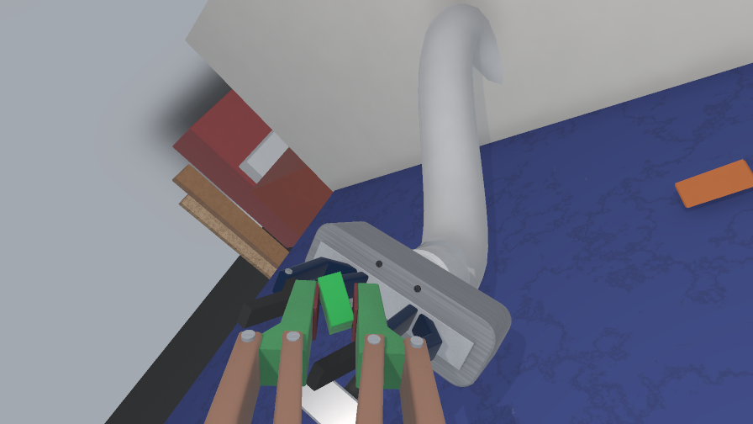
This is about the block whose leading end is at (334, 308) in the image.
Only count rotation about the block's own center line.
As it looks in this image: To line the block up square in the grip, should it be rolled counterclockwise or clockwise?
clockwise
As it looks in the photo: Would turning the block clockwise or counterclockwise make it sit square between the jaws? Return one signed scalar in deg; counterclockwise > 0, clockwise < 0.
-20
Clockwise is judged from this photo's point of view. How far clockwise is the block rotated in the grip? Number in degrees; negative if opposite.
-20
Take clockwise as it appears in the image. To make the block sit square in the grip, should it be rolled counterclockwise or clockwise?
clockwise
